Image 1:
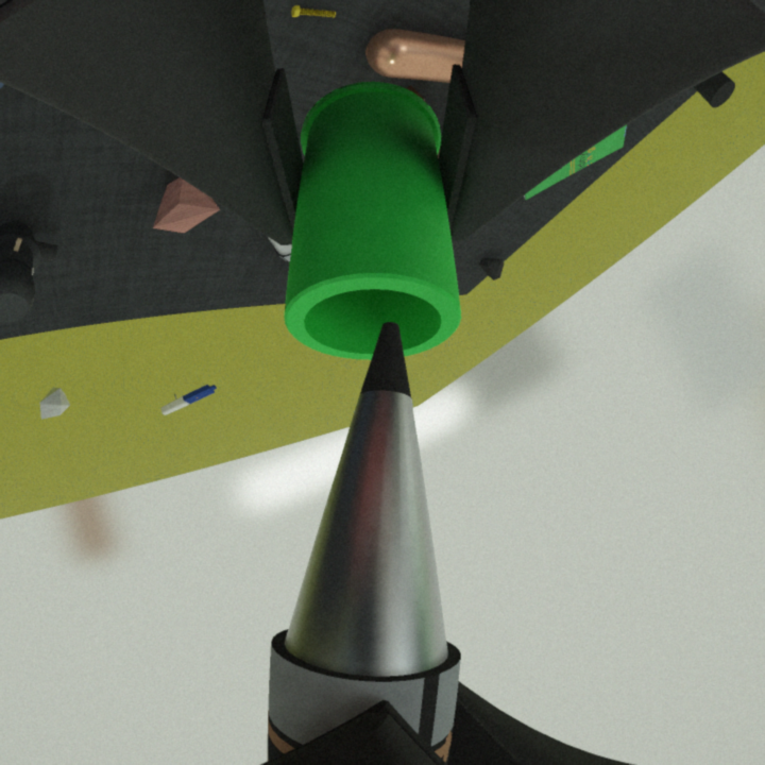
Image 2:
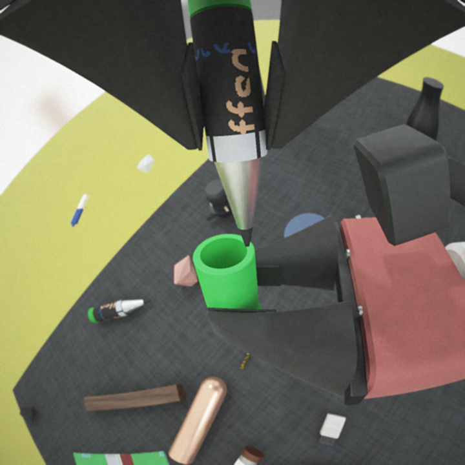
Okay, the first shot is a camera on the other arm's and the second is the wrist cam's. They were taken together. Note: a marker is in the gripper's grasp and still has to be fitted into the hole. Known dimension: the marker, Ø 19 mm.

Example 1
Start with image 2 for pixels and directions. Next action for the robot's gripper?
Swing the marker's tail end 5° towards the camera, pivoting on its leading end. Move the marker 10 mm left and 5 mm away from the camera. Then push it straight in.
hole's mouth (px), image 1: [372, 326]
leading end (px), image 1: [390, 325]
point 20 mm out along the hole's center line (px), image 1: [375, 465]
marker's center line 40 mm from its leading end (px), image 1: [363, 688]
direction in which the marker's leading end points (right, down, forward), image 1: [0.07, -0.94, 0.34]
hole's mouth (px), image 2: [223, 252]
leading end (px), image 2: [247, 245]
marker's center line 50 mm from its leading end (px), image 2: [232, 109]
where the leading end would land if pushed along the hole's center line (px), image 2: [248, 256]
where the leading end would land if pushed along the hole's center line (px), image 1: [389, 284]
